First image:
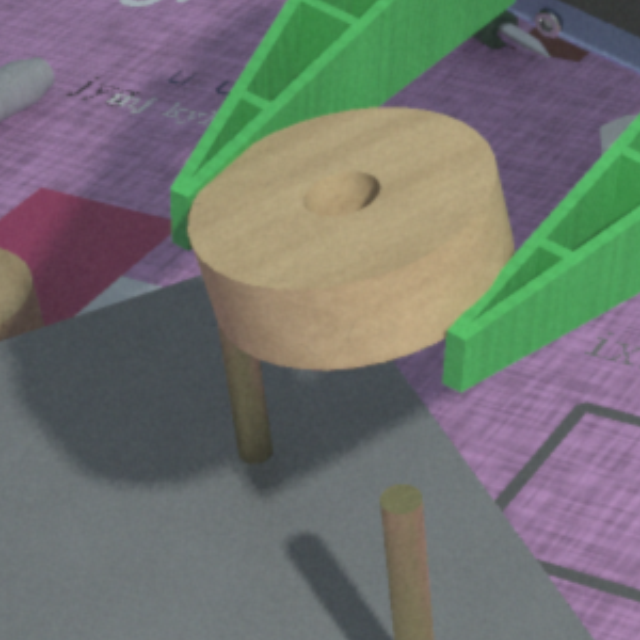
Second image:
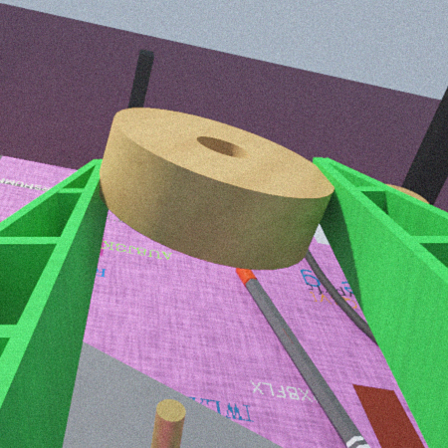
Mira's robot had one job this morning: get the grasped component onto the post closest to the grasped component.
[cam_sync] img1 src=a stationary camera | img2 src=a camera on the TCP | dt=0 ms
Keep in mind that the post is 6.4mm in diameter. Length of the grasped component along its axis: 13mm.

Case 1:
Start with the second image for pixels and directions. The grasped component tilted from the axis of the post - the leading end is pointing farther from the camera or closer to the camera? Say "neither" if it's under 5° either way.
neither

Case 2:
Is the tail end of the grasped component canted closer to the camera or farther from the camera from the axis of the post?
Farther

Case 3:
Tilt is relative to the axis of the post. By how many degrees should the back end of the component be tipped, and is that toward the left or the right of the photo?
9.6°, toward the left.

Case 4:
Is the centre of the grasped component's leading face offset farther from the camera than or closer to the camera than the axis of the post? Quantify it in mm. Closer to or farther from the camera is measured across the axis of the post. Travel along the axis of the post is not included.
3 mm farther
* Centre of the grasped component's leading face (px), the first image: (364, 274)
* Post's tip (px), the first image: (401, 498)
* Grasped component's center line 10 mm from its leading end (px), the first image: (347, 214)
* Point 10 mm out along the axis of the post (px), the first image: (396, 451)
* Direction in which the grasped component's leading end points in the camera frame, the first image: [0.14, 0.75, 0.65]
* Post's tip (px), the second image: (171, 410)
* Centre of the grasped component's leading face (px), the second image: (201, 211)
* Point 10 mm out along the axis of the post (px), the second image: (176, 373)
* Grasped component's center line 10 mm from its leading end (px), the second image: (217, 163)
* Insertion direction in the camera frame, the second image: [-0.11, 0.93, 0.35]
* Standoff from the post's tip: 46 mm
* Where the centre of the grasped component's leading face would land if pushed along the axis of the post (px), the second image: (172, 399)
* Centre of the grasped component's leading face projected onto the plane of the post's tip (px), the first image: (388, 510)
